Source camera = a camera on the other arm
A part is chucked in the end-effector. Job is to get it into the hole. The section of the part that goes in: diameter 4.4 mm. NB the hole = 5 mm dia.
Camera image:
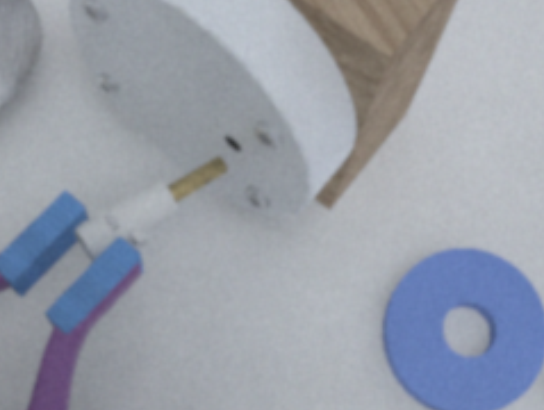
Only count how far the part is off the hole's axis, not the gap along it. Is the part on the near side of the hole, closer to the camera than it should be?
No

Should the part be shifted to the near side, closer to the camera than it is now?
Yes

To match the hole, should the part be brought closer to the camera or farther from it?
Closer

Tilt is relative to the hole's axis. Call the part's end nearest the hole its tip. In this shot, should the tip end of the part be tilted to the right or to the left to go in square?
It should be tilted to the left.

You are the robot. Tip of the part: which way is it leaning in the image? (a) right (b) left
a

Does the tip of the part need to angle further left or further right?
Further left
